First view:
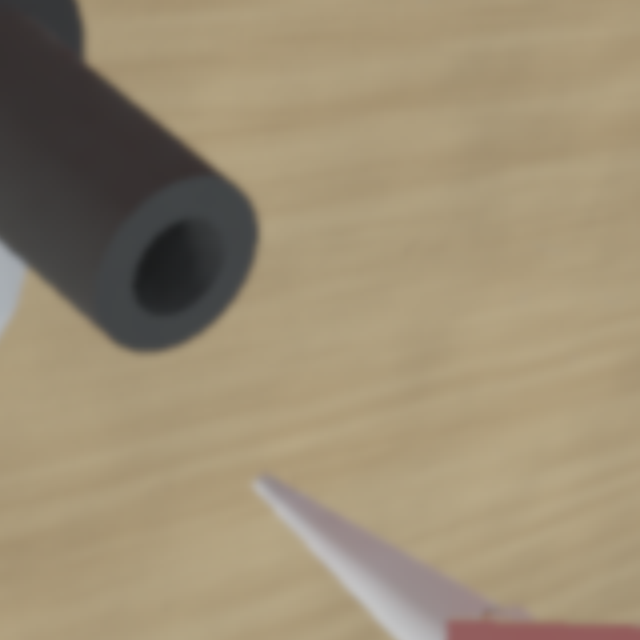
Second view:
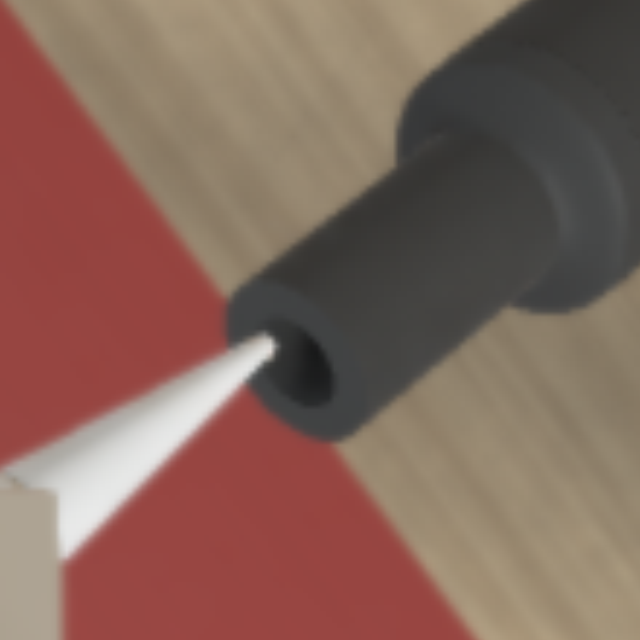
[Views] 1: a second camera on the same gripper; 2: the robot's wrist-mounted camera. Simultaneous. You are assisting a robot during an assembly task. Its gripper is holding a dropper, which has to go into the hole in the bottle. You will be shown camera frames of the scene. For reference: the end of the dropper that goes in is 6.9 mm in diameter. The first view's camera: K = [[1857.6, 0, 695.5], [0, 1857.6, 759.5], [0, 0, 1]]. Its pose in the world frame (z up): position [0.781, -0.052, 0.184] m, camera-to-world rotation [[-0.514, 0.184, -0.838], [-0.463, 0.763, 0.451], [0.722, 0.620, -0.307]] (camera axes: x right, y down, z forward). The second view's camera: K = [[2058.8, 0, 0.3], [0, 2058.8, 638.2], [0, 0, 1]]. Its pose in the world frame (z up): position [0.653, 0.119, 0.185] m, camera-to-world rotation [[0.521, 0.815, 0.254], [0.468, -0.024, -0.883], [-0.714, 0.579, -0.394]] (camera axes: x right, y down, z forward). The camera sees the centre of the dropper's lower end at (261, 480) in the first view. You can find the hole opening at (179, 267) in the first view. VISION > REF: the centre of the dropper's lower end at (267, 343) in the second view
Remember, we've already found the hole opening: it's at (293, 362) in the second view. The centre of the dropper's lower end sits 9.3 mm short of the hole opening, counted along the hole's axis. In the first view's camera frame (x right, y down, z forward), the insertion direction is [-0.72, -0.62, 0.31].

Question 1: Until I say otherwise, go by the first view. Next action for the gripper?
Tilt the dropper's rear end 3 degrees down in the image, pivoting on its tip. Move the dropper 7.6 mm up in the image and 10.3 mm toward the camera. Then push it straight in.

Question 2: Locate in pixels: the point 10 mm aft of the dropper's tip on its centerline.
(357, 556)

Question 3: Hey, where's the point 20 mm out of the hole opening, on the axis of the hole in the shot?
(374, 432)

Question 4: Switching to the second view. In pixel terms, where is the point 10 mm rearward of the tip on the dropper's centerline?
(158, 422)

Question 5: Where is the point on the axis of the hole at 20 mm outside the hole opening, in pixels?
(105, 513)

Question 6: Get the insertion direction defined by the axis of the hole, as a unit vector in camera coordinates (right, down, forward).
[0.71, -0.58, 0.39]

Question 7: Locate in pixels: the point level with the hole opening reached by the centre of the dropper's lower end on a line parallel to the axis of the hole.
(357, 272)

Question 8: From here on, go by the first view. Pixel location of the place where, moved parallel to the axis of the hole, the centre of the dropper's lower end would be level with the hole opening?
(180, 409)
